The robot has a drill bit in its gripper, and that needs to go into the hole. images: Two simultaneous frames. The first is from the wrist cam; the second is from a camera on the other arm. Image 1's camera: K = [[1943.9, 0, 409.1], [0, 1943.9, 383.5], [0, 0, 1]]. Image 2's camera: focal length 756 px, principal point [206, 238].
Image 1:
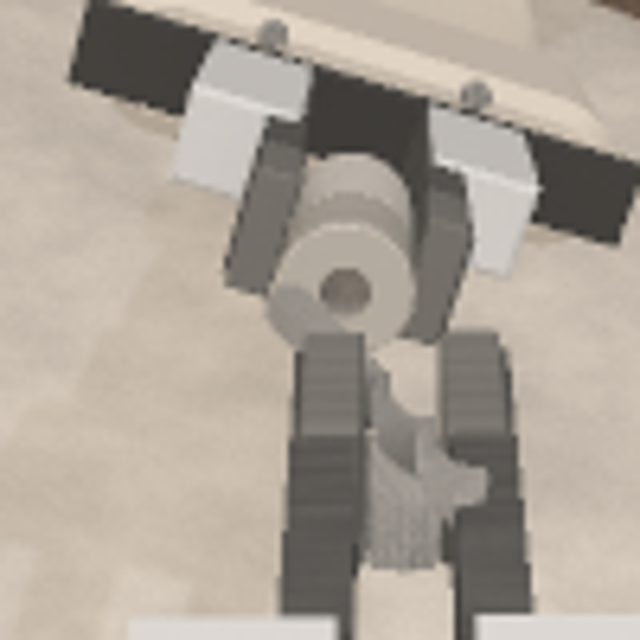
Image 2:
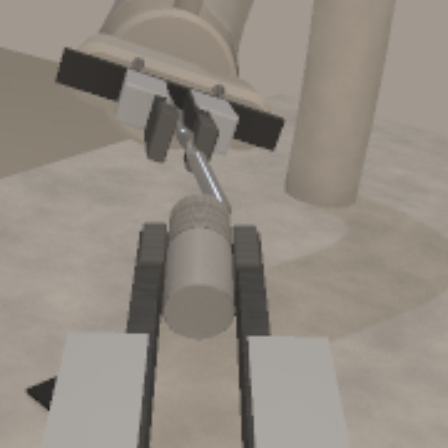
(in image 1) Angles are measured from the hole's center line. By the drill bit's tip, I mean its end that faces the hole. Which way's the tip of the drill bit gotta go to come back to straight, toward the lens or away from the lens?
Toward
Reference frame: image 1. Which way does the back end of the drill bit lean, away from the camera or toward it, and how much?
Toward the camera, 3 degrees.
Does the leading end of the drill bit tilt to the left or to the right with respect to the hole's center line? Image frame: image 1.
Left
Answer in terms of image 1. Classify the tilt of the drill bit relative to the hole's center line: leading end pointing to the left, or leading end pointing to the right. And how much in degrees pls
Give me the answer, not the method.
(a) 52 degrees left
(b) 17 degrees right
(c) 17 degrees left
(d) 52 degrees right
c
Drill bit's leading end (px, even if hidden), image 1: [287, 307]
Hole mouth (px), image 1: [345, 292]
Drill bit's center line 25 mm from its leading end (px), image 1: [349, 371]
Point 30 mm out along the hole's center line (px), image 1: [339, 376]
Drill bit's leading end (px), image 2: [222, 212]
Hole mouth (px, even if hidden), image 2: [200, 219]
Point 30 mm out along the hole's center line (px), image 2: [201, 165]
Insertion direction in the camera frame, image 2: [0.00, 0.54, -0.84]
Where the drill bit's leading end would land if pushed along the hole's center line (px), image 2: [223, 225]
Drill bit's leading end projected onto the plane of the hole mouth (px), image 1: [290, 290]
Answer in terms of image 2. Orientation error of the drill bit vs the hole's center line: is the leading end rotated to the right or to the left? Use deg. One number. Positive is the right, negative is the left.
16
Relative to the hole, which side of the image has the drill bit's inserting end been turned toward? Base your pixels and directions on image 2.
Right
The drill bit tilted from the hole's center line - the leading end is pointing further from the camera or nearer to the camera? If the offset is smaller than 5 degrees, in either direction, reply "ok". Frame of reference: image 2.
Further
